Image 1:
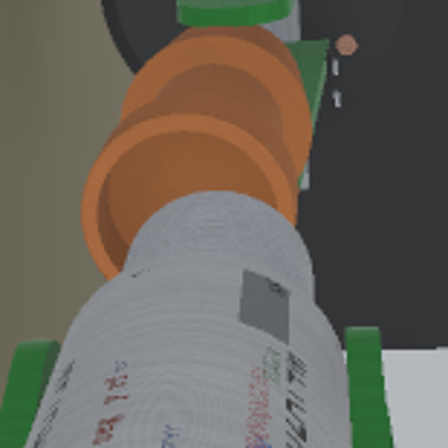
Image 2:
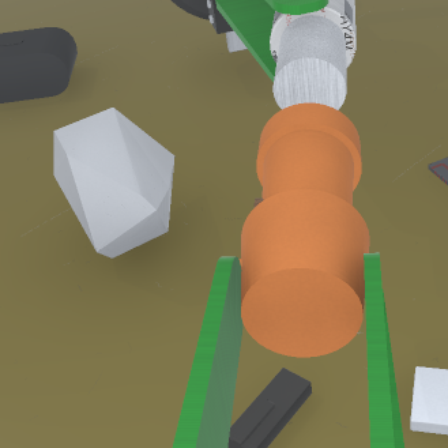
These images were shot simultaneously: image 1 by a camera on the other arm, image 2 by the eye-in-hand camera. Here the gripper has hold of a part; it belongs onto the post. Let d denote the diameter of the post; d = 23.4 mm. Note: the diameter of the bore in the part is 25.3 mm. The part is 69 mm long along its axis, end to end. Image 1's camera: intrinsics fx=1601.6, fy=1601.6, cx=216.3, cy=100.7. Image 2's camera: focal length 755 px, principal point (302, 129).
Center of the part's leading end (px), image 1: (187, 218)
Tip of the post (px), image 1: (218, 280)
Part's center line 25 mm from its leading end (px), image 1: (204, 164)
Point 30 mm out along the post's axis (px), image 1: (229, 205)
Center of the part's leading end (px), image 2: (309, 146)
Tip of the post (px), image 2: (309, 90)
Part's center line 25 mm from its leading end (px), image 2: (307, 196)
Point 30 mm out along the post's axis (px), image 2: (305, 143)
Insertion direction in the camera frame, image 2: [0.04, -0.55, 0.84]
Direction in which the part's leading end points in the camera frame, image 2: [0.03, -0.52, 0.86]
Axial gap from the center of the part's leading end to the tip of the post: 23 mm
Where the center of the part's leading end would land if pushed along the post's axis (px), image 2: (312, 105)
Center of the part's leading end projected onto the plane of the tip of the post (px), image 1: (173, 278)
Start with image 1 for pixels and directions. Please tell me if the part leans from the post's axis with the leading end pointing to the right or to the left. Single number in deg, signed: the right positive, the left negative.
-2
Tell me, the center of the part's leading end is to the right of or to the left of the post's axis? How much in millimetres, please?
6 mm left
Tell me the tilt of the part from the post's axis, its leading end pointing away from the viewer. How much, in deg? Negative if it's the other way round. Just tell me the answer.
+1
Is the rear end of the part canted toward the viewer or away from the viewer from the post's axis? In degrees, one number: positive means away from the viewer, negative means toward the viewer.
-1
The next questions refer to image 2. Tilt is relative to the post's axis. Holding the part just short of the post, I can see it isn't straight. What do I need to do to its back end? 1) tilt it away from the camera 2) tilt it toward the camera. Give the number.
1
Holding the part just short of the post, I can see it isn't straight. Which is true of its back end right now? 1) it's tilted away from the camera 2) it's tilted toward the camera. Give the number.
2
